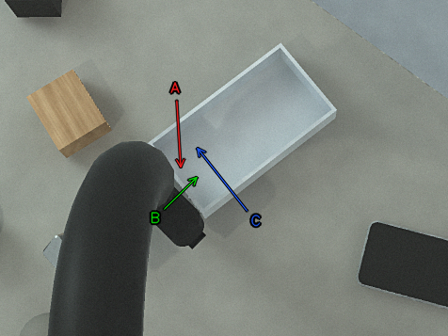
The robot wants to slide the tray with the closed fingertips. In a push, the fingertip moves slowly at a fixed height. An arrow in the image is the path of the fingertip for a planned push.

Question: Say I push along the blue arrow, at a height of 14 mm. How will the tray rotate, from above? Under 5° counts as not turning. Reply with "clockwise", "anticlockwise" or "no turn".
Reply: clockwise

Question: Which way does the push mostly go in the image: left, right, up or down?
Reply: up

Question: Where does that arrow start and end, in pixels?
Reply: From (246, 210) to (197, 148)
